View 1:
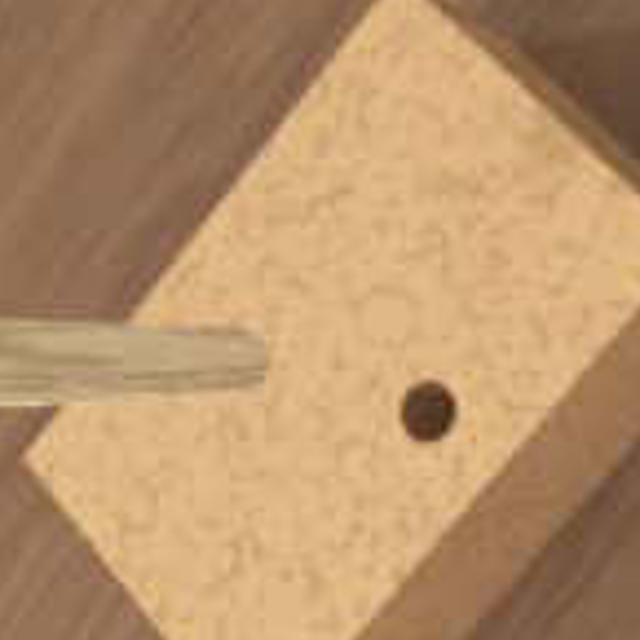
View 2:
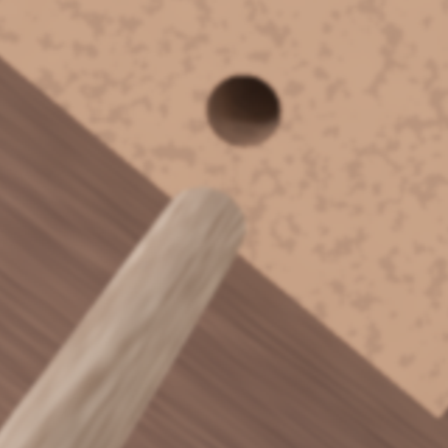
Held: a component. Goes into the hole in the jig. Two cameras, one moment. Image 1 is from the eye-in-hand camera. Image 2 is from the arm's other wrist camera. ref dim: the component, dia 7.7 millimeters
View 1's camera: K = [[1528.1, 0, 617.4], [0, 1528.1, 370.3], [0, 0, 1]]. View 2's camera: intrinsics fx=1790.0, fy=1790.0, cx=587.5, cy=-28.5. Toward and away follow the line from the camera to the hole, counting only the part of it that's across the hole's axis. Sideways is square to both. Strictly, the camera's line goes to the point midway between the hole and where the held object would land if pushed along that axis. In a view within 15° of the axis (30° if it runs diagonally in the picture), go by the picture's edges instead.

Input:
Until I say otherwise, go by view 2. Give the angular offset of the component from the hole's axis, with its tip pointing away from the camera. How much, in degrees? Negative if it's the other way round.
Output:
-7
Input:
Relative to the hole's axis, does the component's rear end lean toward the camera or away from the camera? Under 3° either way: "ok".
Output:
away
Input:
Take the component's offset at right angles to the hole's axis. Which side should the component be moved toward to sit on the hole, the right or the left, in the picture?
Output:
left
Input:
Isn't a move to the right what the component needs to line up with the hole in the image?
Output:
No
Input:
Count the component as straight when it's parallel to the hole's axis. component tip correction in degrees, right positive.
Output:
-2
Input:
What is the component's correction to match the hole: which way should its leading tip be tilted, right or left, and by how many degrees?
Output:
Left, 2 degrees
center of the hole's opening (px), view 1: (427, 411)
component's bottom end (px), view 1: (238, 363)
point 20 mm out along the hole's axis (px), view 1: (351, 402)
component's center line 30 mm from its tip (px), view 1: (69, 362)
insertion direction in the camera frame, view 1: [0.37, 0.08, 0.92]
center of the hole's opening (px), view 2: (243, 110)
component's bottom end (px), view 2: (205, 225)
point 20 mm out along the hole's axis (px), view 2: (216, 153)
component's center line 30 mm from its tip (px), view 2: (106, 372)
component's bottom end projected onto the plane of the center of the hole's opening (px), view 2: (268, 114)
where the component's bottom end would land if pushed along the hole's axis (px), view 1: (431, 391)
